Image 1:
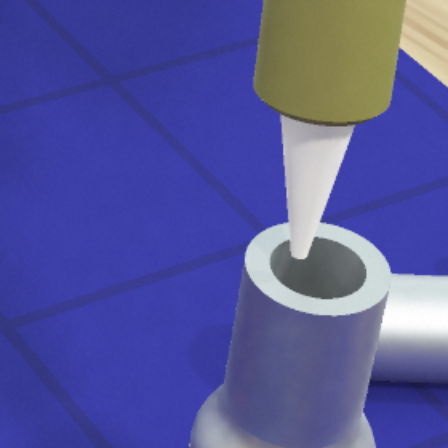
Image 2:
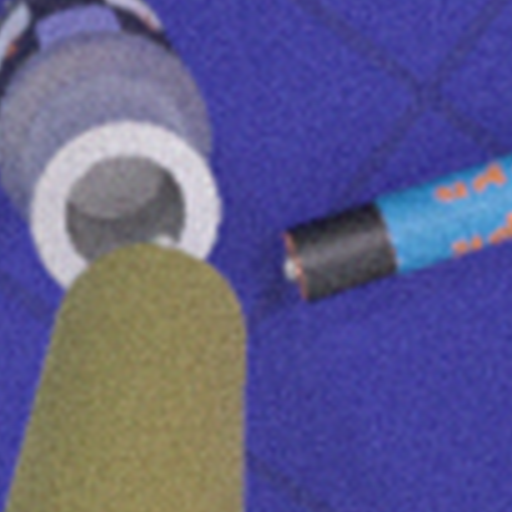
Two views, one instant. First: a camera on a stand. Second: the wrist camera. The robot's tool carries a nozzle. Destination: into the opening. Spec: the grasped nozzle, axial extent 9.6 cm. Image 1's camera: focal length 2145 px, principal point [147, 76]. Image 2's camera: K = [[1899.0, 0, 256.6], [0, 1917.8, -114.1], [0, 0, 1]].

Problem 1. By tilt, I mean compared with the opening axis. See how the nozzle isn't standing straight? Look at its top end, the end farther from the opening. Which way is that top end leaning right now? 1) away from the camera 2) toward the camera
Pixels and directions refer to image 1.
1

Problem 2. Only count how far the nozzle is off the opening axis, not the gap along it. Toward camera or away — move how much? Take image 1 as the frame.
2.7 mm away from the camera.

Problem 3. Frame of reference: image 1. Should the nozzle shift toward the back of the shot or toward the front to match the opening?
Toward the back

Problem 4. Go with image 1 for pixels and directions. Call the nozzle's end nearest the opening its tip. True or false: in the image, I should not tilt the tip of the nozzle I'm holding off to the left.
False

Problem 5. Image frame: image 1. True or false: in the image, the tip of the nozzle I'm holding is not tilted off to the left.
True

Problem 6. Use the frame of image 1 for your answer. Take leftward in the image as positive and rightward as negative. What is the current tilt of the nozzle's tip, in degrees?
-2°

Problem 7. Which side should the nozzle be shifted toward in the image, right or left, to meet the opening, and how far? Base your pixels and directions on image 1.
Right, 2.4 mm

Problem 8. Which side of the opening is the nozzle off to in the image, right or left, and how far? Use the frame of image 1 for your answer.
Left, 2.4 mm
